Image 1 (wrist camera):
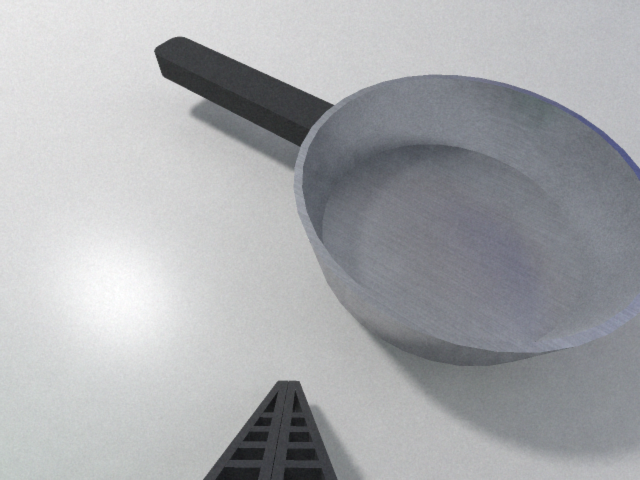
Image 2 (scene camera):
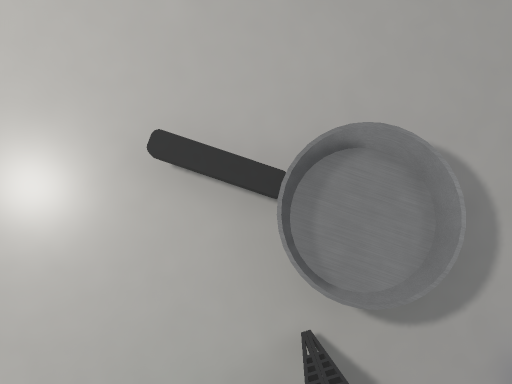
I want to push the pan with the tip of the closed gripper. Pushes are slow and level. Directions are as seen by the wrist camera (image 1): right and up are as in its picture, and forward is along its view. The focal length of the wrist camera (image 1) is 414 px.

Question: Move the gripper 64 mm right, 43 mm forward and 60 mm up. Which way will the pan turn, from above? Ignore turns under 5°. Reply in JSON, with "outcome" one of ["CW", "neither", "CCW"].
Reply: {"outcome": "neither"}
